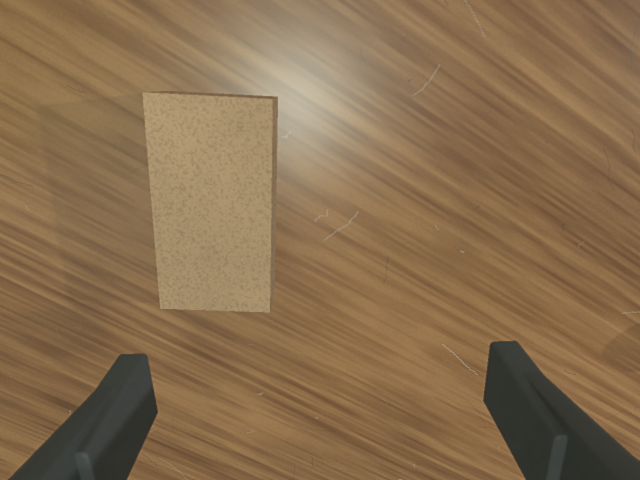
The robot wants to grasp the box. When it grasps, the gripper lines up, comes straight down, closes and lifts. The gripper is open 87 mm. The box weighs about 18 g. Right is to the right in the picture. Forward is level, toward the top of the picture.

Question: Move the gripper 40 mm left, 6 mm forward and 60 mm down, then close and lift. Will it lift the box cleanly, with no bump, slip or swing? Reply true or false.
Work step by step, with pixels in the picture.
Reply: Open fingertips: (100, 270) and (327, 263)
Their height above the table: 12 mm
Way in: clear.
The fingers overlap it by 12 mm from their tips.
Width at the pads: 41 mm
Once gripped, the pads press on it about 5° from head-on.
Weight: about 18 g
Center of mass: (218, 203), 25 mm horizontally from the middle of where it's gripped
The pads can hold that.
Answer: true

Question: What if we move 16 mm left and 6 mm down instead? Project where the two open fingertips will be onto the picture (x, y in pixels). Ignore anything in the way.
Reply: (102, 369) and (420, 358)

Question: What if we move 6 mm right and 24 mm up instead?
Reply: (143, 456) and (554, 441)

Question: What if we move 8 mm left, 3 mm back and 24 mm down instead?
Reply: (156, 343) and (432, 333)

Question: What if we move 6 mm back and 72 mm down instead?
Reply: (213, 283) and (420, 276)

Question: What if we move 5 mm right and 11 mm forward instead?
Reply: (169, 346) and (512, 334)

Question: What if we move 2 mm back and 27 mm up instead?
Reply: (111, 476) and (532, 460)

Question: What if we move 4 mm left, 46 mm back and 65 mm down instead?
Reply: (207, 375) and (406, 368)
